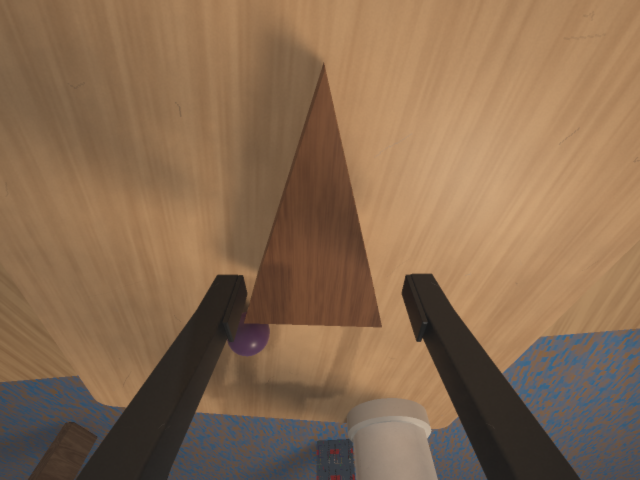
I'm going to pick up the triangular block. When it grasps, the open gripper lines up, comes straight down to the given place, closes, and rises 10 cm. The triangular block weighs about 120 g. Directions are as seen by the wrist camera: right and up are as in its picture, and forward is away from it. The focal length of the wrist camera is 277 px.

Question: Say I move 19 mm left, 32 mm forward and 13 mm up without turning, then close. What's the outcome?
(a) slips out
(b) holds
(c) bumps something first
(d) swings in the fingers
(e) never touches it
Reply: c

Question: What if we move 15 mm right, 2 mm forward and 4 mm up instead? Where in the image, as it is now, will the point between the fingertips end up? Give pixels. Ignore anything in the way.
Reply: (357, 275)

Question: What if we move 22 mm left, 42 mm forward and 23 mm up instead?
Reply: (286, 234)

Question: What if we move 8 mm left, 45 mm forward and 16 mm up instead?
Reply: (309, 245)

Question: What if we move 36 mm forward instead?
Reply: (323, 274)

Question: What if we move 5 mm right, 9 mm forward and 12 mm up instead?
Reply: (334, 256)

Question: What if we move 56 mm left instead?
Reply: (197, 283)

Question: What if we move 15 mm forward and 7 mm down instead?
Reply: (323, 292)
